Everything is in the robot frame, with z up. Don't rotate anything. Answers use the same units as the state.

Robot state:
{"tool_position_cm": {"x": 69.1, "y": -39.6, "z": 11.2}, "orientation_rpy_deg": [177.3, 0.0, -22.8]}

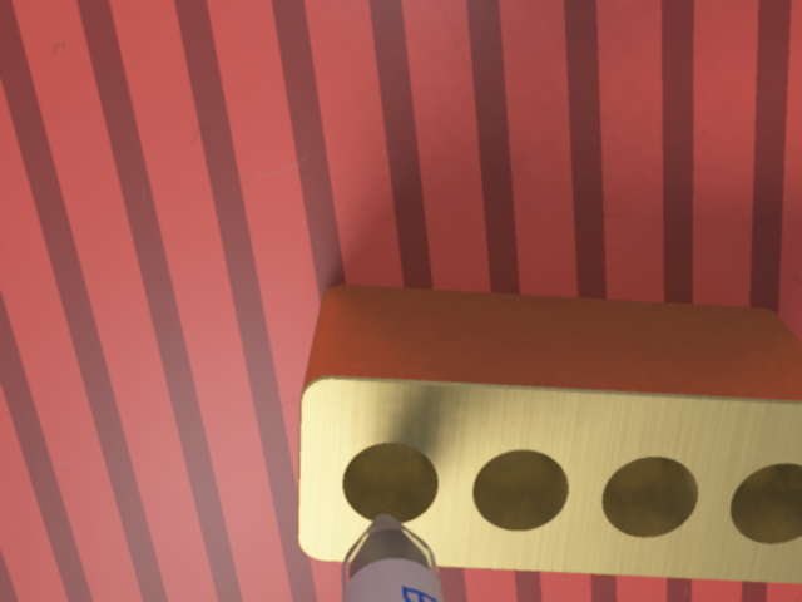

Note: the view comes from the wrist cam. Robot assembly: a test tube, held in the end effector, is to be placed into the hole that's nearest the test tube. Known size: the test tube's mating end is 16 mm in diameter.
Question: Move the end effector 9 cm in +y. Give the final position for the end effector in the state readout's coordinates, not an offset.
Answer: {"x": 69.1, "y": -30.6, "z": 11.2}
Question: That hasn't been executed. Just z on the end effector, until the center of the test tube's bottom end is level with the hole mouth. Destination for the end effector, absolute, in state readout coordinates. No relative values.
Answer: {"x": 69.1, "y": -39.6, "z": 10.7}
